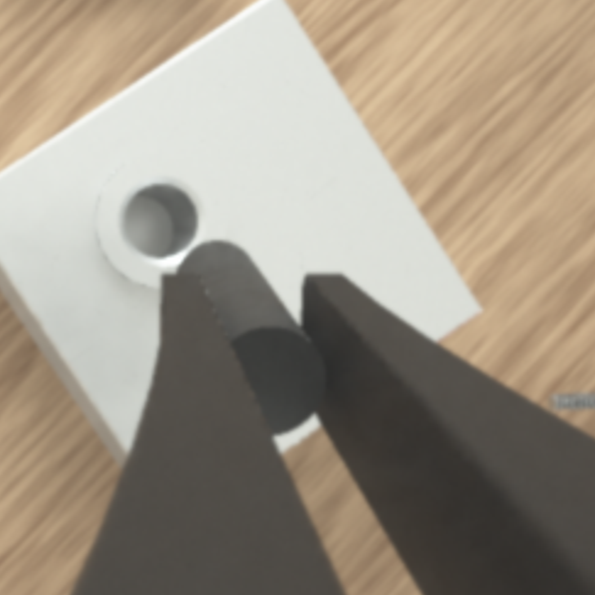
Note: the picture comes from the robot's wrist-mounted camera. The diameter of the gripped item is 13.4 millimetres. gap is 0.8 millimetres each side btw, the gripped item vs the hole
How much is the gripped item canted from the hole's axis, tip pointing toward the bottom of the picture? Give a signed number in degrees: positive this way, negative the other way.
-14
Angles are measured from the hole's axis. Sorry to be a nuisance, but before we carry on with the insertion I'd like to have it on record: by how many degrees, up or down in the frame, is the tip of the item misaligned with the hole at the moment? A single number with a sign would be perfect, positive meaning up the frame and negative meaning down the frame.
+14°
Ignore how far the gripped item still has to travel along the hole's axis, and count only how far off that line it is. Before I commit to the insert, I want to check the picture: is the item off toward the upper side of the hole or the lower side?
It's off toward the lower side in the picture.
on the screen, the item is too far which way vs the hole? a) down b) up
a
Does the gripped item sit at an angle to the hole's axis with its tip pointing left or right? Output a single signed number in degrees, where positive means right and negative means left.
8
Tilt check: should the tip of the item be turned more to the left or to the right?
left
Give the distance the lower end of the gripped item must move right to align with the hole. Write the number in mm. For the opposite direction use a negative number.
-0.2
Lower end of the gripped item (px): x=216, y=280
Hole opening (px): x=162, y=220
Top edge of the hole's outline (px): x=162, y=182
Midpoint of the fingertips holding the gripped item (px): x=248, y=329
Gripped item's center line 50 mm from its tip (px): x=259, y=364
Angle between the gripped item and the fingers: 0°
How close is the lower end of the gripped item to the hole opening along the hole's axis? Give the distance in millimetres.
Hard to tell when looking along the axis: probably 26 to 51 mm. A side view would settle it.
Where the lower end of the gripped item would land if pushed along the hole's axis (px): x=163, y=288
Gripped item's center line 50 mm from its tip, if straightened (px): x=317, y=265
